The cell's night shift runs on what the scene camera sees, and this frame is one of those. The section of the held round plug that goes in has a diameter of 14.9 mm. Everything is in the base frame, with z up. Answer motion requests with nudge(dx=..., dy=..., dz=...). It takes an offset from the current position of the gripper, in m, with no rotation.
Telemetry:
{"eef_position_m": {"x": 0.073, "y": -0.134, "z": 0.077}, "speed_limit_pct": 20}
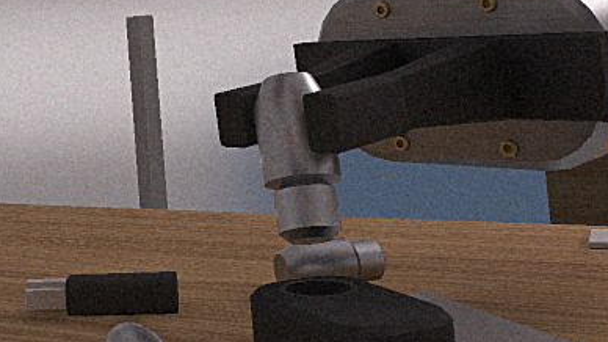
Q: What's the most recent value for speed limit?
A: 20%
